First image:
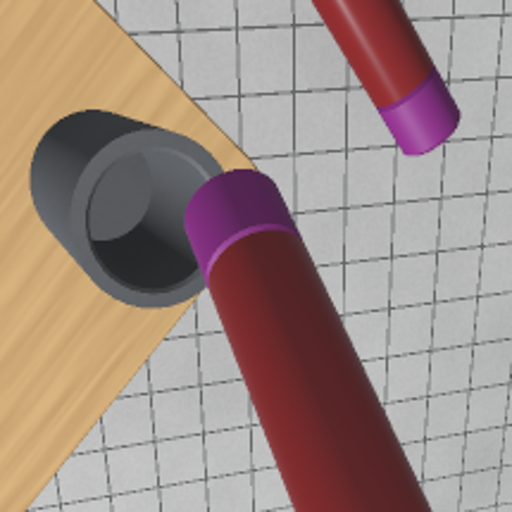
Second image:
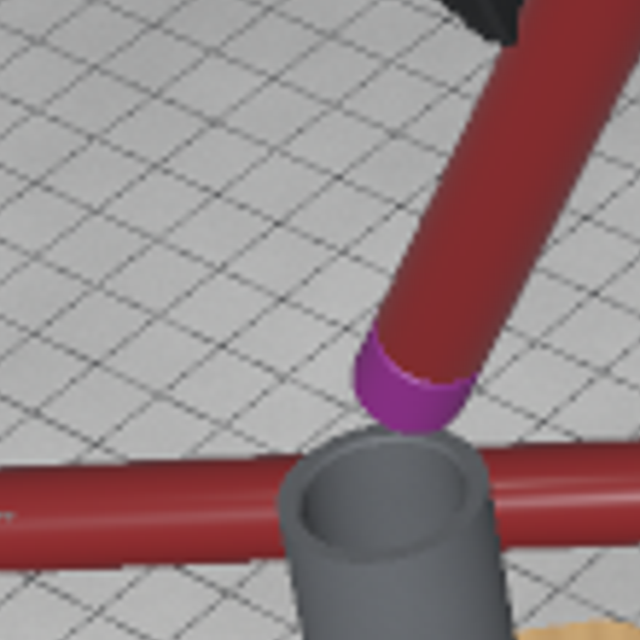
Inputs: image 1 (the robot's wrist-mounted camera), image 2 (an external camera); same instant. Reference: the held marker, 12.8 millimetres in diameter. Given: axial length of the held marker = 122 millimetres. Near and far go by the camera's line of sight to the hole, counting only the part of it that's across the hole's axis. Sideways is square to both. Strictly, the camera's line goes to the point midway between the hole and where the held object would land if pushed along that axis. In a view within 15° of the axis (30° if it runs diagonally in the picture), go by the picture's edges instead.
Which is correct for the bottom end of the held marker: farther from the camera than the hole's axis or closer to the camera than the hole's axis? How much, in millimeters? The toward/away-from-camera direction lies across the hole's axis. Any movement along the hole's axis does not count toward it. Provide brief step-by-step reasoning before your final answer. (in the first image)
The first image: leading end at (230, 208), hole at (155, 222)
The second image: leading end at (407, 386), hole at (382, 492)
Let g be the gap along the axis, d the offset away from the first image's camera, and s the offset downward in the first image
s ≈ -6.3 mm
In the first image it looks 7.1 mm out along the axis: 0.28 g + 0.96 d + 0.08 s = 7.1
In the second image it looks 10.6 mm out along the axis: 0.76 g + 0.09 d - 0.64 s = 10.6
Solving: g = 8.0 mm, d = 5.6 mm
=> 5.6 mm farther
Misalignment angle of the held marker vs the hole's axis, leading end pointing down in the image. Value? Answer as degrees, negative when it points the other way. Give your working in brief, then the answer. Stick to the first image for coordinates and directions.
Leading end at (230, 208)
30 mm back along its center line: (306, 382)
If it were straight, that would be at (323, 253)
The difference has a component of 123.1 px down in the image
At about 9.74 px/mm, that's 123.1 / 9.74 = 12.6 mm
Its rear end leans asin(12.6 / 30) = 25° that way, so its leading end points up in the image
=> -25
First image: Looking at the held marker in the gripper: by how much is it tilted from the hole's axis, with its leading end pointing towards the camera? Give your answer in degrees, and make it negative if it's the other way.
16
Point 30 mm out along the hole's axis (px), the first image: (223, 268)
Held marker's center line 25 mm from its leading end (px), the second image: (464, 270)
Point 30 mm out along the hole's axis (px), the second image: (342, 276)
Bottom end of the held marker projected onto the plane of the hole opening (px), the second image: (418, 442)
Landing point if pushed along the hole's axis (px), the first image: (212, 199)
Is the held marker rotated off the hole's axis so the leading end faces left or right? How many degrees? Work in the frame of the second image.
18 degrees left
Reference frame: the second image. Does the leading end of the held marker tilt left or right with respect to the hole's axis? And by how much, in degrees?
18 degrees left
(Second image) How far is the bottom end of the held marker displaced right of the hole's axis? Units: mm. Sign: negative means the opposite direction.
4.6
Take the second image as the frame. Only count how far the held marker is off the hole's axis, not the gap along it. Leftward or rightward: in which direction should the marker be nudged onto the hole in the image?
Leftward
